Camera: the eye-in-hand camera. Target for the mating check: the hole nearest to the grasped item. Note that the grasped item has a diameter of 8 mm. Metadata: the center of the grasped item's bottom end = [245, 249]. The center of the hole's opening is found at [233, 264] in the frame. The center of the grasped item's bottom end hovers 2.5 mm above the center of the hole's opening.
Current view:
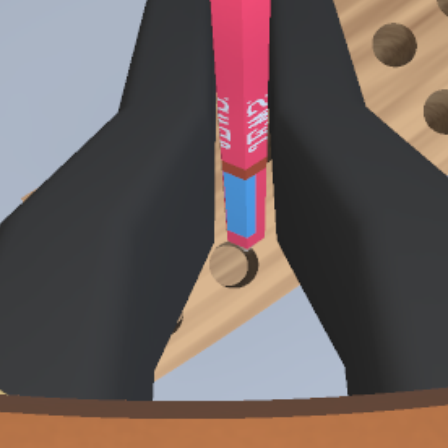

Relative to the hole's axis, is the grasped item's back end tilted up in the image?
yes
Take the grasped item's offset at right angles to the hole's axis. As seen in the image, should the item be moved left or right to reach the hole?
Left
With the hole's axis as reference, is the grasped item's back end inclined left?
yes
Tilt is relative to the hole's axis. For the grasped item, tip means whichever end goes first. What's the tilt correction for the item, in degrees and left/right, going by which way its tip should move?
4° left
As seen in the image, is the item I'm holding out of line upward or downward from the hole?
upward
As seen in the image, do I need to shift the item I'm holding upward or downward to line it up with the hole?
downward
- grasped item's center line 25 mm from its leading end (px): [244, 203]
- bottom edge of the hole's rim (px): [233, 288]
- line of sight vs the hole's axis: 2 deg
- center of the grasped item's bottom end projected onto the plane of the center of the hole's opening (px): [245, 250]
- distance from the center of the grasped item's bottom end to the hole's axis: 3.7 mm
